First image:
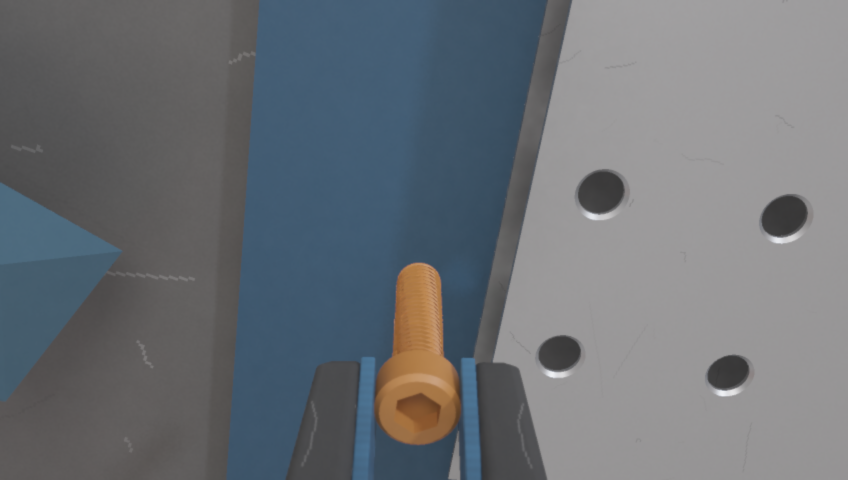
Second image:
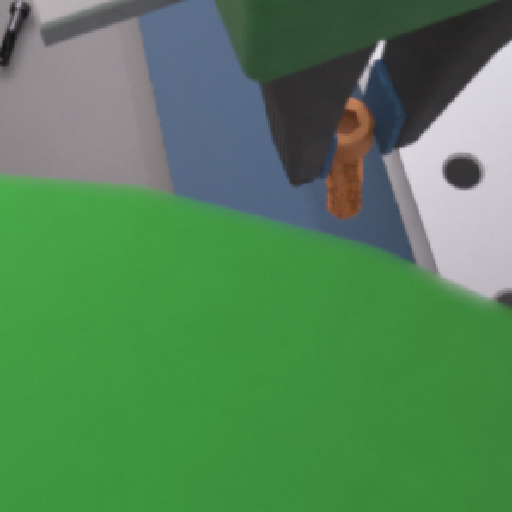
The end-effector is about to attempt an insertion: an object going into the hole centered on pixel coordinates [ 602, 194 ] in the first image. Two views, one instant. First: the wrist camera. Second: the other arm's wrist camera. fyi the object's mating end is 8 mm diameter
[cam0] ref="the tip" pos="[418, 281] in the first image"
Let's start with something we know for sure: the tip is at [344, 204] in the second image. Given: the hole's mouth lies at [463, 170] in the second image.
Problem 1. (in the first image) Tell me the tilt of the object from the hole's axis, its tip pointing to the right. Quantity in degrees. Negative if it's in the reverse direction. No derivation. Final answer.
1.7

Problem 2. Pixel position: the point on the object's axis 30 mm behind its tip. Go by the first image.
[417, 377]

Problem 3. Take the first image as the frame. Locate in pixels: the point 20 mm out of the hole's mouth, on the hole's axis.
[625, 238]

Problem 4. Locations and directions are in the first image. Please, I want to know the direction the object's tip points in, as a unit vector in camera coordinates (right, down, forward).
[0.00, -0.44, 0.90]

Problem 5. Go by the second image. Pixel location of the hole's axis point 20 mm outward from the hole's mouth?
[471, 131]

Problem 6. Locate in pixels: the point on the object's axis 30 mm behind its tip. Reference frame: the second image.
[343, 142]

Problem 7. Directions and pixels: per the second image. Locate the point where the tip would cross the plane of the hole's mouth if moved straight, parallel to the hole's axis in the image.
[341, 245]

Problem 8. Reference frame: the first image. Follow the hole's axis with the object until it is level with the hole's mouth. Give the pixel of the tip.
[416, 229]
